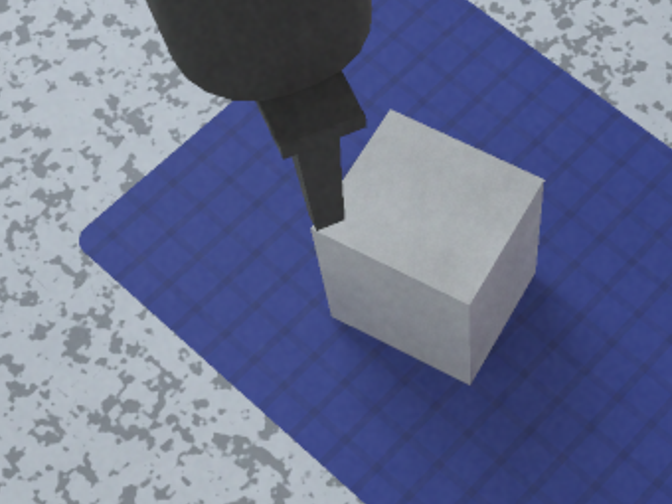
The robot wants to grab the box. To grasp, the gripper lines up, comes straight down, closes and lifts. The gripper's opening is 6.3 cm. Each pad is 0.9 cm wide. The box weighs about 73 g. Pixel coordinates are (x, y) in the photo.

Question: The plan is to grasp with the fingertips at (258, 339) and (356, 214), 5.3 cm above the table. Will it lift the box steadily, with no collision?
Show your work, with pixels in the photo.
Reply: Way in: a finger hits the box at (351, 170).
Answer: No.
